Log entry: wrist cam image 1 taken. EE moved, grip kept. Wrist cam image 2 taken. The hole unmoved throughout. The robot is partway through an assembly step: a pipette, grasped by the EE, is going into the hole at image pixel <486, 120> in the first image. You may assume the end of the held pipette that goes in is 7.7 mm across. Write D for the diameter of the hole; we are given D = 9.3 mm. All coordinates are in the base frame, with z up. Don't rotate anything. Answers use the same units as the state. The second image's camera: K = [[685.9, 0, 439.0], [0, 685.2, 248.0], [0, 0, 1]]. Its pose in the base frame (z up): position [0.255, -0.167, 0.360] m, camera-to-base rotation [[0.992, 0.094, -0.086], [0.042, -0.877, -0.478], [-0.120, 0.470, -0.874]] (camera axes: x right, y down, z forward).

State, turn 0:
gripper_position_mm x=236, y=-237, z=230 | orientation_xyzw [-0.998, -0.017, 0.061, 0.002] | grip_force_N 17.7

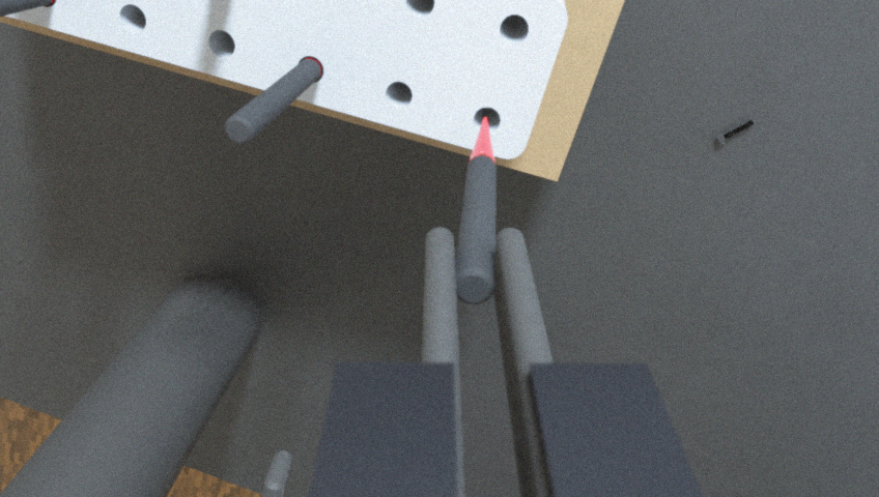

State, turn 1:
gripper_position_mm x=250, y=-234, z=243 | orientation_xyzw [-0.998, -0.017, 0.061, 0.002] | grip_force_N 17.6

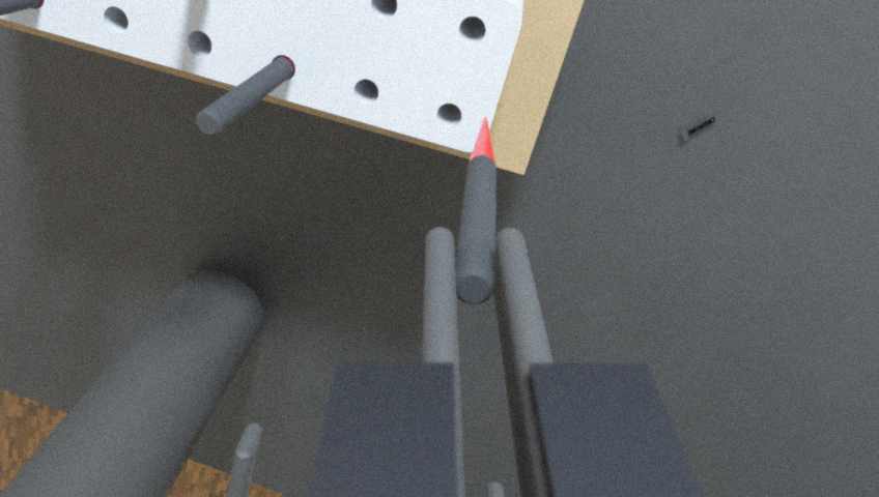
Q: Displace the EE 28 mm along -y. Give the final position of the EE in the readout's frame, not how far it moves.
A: x=250, y=-262, z=243

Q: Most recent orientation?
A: [-0.998, -0.017, 0.061, 0.002]
